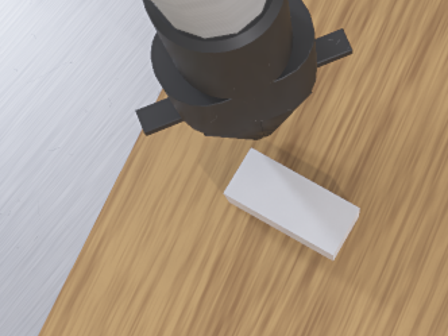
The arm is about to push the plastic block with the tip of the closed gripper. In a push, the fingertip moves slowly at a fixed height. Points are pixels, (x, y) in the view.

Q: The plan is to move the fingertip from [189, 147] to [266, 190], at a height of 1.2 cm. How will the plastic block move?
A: It slides along with almost no turn.
